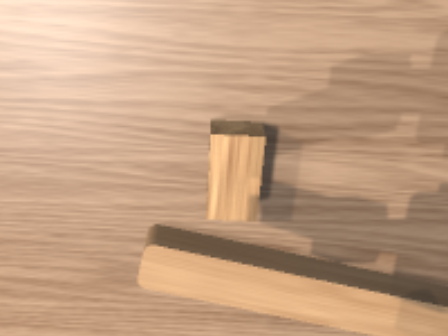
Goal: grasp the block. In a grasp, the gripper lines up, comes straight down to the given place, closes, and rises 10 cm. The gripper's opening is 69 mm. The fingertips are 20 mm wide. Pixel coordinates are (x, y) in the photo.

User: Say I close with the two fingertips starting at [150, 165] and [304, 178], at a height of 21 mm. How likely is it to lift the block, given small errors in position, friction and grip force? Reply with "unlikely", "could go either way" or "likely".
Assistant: could go either way
